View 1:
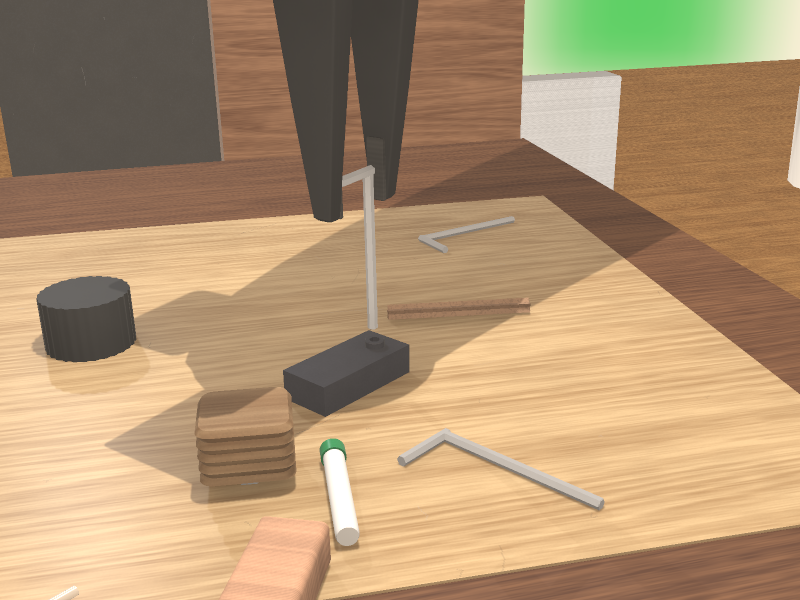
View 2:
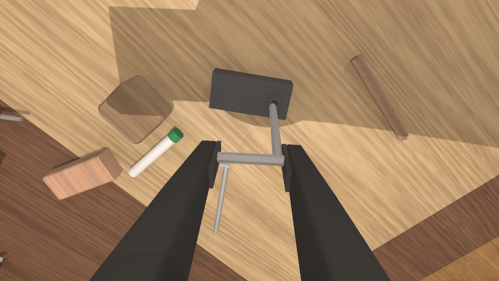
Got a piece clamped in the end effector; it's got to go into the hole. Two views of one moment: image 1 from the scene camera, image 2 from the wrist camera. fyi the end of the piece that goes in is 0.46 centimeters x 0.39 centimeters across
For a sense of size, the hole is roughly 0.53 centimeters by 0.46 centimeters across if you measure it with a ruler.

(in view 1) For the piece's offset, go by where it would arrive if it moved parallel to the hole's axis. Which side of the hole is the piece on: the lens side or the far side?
the lens side
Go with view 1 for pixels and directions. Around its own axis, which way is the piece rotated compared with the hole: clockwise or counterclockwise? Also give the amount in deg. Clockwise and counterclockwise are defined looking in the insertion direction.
Hard to tell from this view: probably between 18.0 degrees clockwise and 17.0 degrees counterclockwise. I'd look again from closer, or from another side.
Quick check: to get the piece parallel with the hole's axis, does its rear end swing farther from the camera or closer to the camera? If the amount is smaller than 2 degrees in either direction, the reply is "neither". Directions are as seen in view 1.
neither
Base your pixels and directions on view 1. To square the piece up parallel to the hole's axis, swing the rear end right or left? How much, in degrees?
0.1 degrees right
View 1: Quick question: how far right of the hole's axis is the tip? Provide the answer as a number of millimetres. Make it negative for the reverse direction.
-0.7
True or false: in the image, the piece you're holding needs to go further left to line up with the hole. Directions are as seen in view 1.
False
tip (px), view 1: (372, 327)
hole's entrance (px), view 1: (374, 339)
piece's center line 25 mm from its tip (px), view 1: (371, 276)
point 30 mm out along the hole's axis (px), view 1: (372, 277)
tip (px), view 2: (272, 106)
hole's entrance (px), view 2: (274, 103)
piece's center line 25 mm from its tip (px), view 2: (274, 120)
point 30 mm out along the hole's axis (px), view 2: (277, 118)
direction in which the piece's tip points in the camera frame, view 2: [0.04, -0.42, 0.91]
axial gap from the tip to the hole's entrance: 6.2 mm
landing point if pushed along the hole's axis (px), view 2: (272, 103)
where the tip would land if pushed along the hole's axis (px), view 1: (373, 340)
